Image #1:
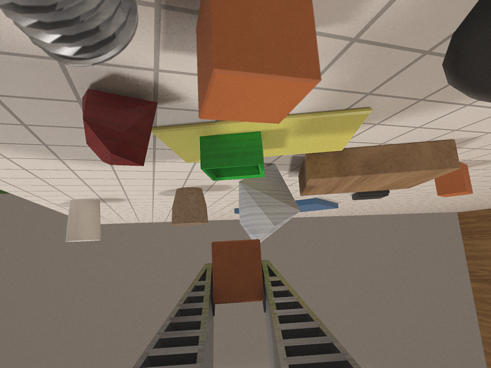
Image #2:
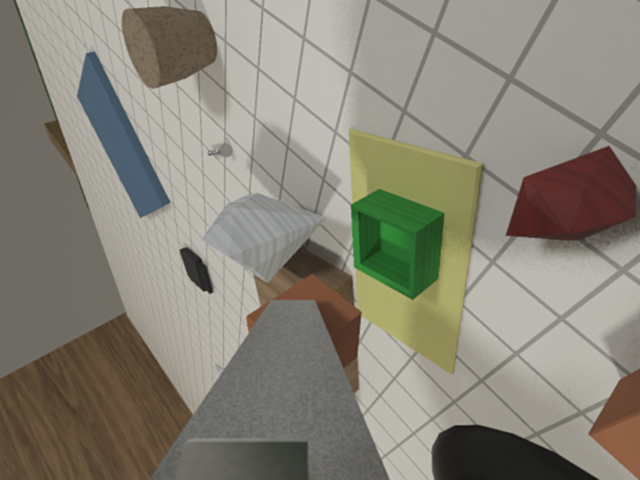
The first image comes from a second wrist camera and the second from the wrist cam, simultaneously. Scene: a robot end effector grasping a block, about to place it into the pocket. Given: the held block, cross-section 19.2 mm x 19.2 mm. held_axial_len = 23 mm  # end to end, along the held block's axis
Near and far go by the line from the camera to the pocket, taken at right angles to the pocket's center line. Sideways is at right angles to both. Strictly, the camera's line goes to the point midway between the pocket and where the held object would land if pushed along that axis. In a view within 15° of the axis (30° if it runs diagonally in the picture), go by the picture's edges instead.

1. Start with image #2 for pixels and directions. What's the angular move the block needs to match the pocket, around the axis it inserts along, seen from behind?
7 degrees counterclockwise
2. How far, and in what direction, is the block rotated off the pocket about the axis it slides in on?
7 degrees clockwise
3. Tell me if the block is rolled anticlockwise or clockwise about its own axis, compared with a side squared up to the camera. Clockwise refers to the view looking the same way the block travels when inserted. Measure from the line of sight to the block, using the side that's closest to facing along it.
anticlockwise
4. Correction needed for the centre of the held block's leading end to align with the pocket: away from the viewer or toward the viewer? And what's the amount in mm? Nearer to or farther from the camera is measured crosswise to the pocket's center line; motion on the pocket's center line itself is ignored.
away, 7 mm
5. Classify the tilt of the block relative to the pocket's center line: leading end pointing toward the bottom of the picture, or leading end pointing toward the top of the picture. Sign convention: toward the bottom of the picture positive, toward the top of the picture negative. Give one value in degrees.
0
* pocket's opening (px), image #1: (235, 173)
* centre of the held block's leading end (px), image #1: (235, 240)
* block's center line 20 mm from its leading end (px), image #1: (238, 289)
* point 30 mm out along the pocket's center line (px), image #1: (238, 236)
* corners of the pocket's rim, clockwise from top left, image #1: (207, 169), (257, 165), (260, 176), (216, 179)
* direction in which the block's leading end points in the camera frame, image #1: [-0.06, -0.98, 0.19]
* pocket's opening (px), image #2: (381, 252)
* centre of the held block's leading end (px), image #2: (336, 314)
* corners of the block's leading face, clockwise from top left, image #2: (314, 275), (361, 311), (357, 353), (314, 317)
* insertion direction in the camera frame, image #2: [0.73, -0.43, 0.53]
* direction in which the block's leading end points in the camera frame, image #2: [0.73, -0.43, 0.53]
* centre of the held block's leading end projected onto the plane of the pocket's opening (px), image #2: (405, 263)
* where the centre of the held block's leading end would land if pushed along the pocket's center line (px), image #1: (232, 168)
